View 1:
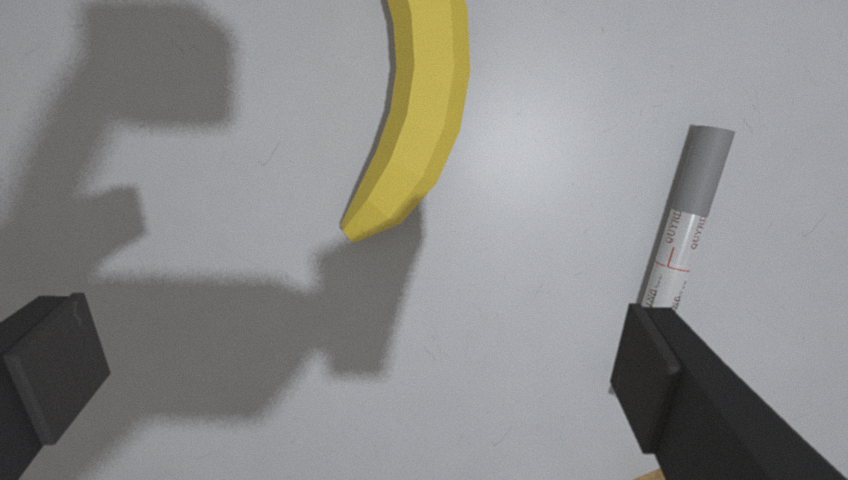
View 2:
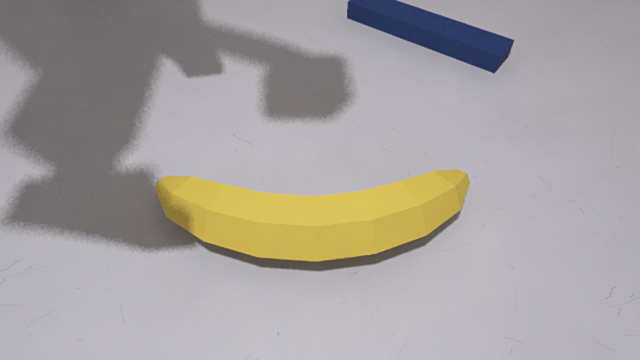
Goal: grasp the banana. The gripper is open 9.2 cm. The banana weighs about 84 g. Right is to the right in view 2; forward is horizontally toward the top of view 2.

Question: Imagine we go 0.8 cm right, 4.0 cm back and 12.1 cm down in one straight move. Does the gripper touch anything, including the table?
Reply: No.
